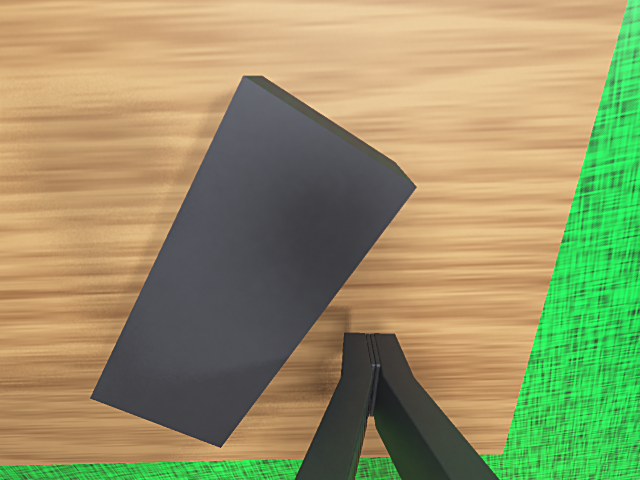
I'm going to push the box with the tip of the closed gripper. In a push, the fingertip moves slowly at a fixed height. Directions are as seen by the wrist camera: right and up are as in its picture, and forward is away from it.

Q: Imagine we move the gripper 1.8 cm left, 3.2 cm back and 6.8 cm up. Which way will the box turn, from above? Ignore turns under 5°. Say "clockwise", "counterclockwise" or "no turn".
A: counterclockwise

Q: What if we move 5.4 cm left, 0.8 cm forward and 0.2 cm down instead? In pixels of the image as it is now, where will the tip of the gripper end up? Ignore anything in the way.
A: (224, 357)

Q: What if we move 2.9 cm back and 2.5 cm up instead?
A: (380, 305)
